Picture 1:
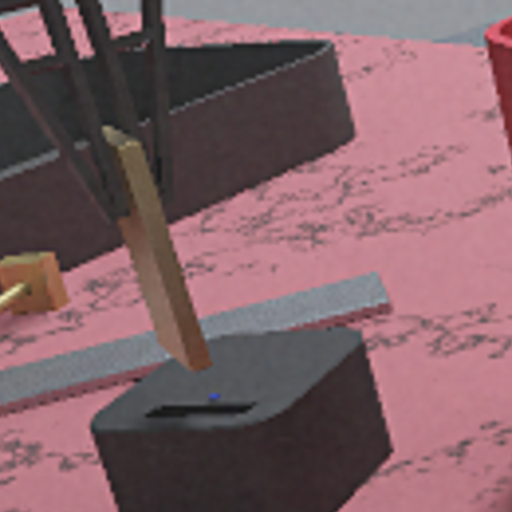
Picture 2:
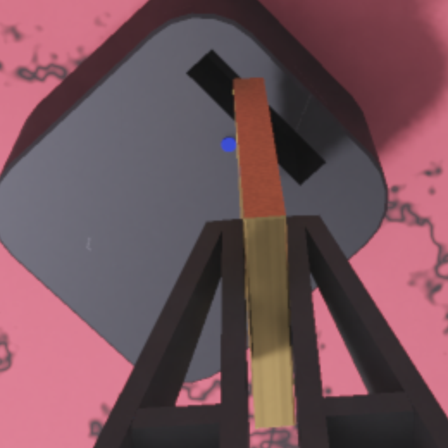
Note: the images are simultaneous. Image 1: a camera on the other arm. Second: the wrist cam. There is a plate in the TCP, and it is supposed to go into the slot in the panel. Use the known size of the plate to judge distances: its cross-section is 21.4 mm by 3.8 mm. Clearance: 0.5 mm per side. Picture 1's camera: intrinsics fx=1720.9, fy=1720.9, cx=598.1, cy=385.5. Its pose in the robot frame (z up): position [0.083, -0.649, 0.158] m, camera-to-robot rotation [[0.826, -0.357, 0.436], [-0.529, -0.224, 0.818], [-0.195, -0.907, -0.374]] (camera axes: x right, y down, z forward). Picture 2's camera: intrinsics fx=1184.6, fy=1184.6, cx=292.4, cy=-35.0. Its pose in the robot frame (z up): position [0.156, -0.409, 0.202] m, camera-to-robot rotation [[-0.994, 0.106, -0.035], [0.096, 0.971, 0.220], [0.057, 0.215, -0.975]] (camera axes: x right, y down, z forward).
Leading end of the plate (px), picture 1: (185, 356)
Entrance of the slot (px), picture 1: (199, 410)
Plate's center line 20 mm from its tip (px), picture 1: (151, 253)
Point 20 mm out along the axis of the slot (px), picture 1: (167, 309)
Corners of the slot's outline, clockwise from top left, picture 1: (141, 418), (155, 406), (258, 402), (244, 414)
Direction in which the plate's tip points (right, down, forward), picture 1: [0.21, 0.90, 0.38]
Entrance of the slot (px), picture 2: (256, 118)
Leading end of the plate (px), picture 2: (252, 158)
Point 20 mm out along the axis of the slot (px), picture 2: (261, 175)
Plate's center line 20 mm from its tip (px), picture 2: (259, 225)
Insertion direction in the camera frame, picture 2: [-0.06, -0.22, 0.97]
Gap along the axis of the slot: 10 mm
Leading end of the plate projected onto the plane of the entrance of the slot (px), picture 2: (250, 130)
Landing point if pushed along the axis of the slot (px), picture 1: (201, 406)
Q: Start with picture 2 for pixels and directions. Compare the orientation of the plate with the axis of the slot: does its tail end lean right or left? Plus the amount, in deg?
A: 1° right
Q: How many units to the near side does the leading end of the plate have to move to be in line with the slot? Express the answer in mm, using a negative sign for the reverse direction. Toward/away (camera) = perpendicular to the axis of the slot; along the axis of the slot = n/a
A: 2
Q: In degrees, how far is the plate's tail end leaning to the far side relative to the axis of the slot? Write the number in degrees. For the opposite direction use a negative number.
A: 0
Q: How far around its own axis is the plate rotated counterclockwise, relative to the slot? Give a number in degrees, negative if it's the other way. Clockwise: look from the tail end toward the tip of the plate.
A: -41
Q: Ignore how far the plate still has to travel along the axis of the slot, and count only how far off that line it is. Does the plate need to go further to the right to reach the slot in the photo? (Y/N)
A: Y
